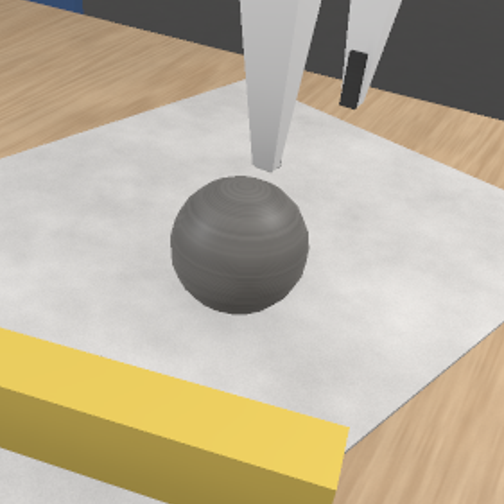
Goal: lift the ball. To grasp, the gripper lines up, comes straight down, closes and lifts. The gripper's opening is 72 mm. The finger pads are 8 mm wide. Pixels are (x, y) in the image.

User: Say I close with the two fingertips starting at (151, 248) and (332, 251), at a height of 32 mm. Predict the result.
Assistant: It's held firmly, and lifts cleanly.
